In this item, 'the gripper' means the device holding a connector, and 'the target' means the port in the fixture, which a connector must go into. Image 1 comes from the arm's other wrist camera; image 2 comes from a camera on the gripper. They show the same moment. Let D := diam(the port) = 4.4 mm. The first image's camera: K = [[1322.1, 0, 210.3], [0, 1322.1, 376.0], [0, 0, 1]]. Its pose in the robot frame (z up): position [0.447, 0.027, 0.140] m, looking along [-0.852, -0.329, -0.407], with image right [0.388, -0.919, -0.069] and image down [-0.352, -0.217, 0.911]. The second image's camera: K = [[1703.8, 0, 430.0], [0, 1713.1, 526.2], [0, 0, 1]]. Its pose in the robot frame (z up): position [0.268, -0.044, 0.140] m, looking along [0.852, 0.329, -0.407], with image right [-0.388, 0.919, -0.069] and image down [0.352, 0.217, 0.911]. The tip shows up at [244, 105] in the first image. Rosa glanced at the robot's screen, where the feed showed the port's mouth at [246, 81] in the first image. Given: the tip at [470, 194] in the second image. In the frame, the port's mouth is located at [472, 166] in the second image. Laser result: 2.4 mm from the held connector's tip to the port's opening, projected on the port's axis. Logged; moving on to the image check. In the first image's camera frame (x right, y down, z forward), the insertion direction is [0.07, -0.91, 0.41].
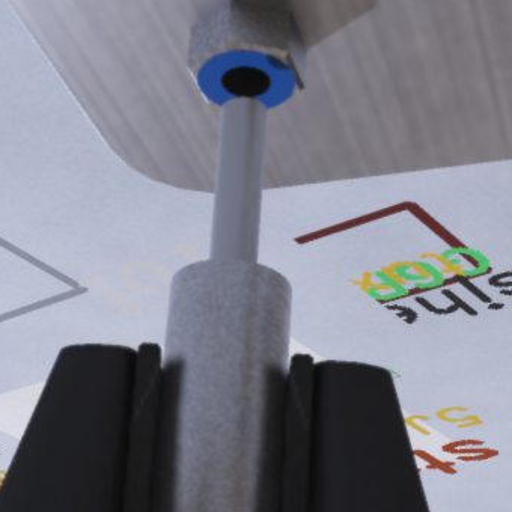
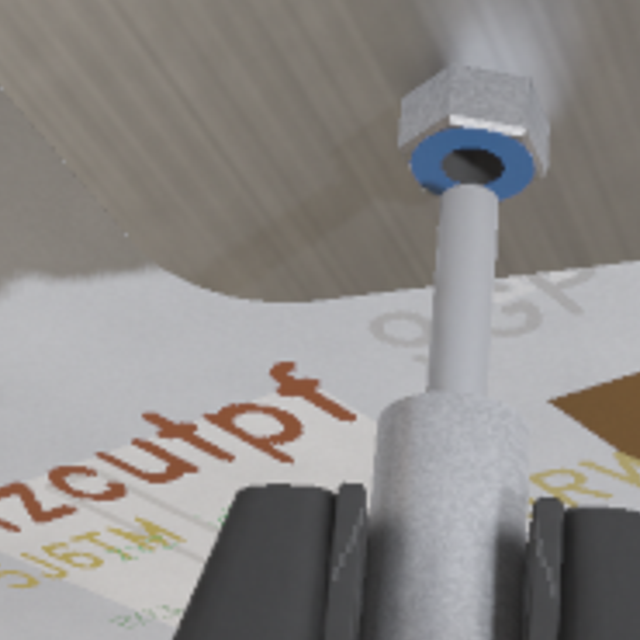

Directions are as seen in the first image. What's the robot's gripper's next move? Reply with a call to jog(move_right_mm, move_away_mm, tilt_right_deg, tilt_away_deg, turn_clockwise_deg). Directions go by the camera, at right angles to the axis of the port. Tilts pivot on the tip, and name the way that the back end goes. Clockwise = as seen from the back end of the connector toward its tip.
jog(0.0, -0.1, 0, 0, 0)
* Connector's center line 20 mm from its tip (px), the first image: [229, 310]
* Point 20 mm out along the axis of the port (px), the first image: [231, 283]
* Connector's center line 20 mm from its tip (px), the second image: [452, 457]
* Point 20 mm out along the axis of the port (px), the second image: [454, 424]
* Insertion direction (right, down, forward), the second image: [0.07, -0.91, 0.41]
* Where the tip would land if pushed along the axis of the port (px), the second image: [472, 165]
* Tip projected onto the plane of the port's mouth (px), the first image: [246, 82]
